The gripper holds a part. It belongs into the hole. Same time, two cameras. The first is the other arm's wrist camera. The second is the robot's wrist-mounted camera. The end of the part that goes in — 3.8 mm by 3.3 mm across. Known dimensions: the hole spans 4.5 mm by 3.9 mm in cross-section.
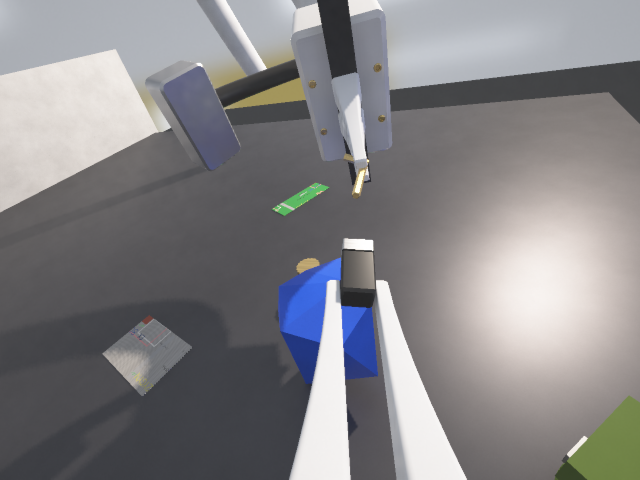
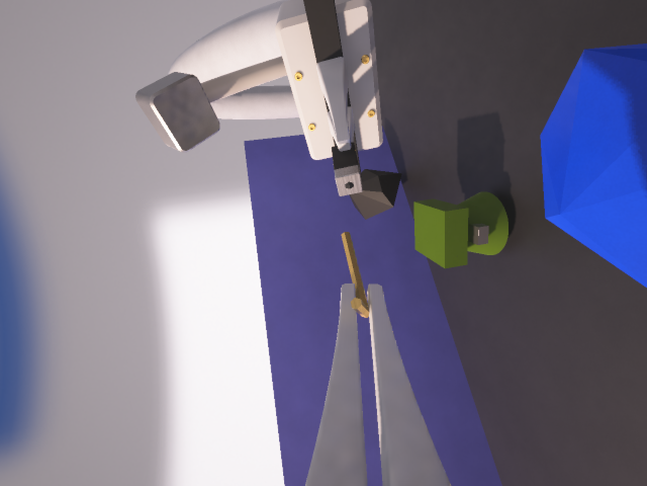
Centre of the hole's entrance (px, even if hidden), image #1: [356, 248]
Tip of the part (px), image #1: [355, 195]
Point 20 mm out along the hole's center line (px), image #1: [356, 215]
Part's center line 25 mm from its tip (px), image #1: [362, 169]
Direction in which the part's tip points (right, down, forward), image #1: [-0.23, 0.65, -0.73]
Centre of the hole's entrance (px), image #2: [349, 185]
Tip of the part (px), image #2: [345, 233]
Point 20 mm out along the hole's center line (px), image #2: [354, 218]
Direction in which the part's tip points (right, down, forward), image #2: [-0.17, -0.85, 0.49]
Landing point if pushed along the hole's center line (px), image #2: [339, 186]
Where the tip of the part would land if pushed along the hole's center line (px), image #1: [356, 240]

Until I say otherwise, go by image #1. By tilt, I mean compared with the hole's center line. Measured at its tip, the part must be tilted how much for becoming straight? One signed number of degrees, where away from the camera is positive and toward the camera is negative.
+6°

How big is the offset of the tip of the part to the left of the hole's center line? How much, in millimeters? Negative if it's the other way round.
0

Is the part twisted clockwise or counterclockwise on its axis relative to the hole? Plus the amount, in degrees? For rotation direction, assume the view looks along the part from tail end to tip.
Unclear from this view: somewhere between 6° clockwise and 23° counterclockwise. A closer look or another angle would help.

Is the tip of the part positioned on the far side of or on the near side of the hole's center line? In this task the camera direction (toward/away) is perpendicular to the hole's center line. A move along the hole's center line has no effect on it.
Near side

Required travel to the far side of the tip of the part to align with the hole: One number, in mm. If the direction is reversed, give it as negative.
5
